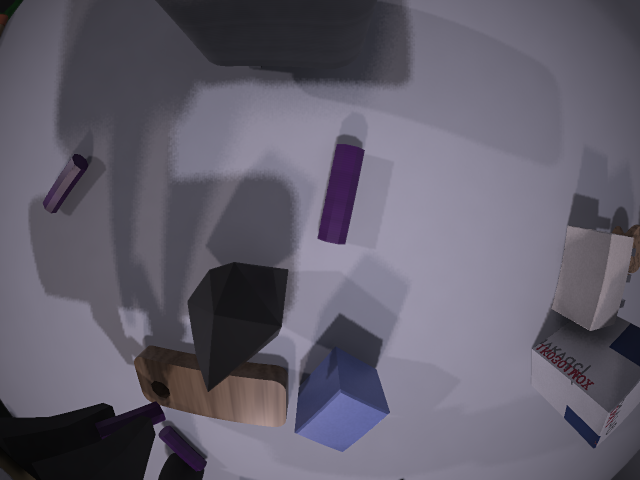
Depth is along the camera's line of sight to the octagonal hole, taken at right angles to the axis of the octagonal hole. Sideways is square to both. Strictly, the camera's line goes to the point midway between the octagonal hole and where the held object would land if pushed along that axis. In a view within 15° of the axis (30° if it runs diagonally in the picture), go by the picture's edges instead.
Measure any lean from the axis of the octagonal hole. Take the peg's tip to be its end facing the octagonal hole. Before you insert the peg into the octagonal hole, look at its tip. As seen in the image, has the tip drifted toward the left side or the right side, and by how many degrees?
The right side, 29 degrees

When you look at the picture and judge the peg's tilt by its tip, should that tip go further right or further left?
The tip should go further left.

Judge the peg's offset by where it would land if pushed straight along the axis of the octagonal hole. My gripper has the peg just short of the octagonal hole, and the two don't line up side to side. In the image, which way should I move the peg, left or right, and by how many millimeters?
Left, 5 mm

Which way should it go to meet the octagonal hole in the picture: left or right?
Left

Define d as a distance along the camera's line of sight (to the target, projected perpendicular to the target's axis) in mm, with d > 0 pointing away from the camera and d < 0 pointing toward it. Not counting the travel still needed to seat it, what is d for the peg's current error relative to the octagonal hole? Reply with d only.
6
